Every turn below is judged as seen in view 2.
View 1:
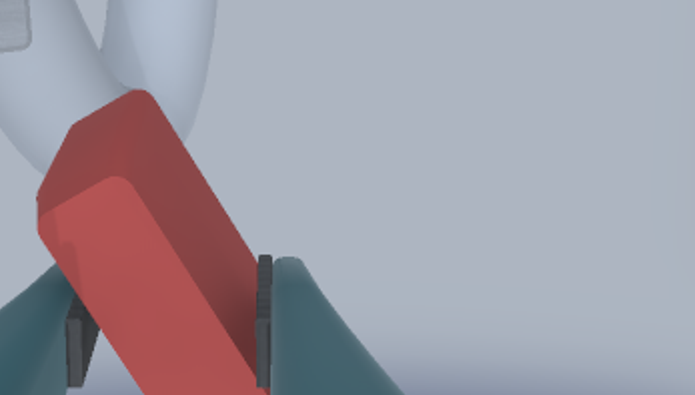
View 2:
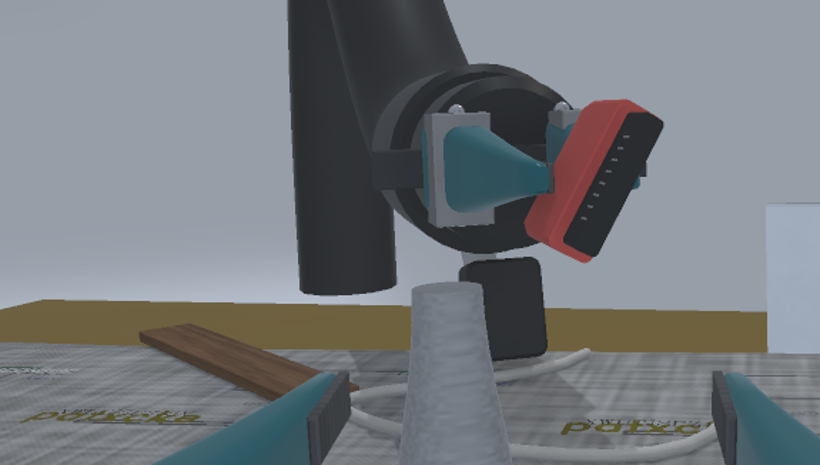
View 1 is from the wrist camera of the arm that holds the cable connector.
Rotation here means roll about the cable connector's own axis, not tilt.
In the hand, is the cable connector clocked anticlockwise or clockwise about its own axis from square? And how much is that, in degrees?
Clockwise, 30 degrees
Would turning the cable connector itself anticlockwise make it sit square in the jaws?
Yes
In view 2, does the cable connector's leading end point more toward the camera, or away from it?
Toward
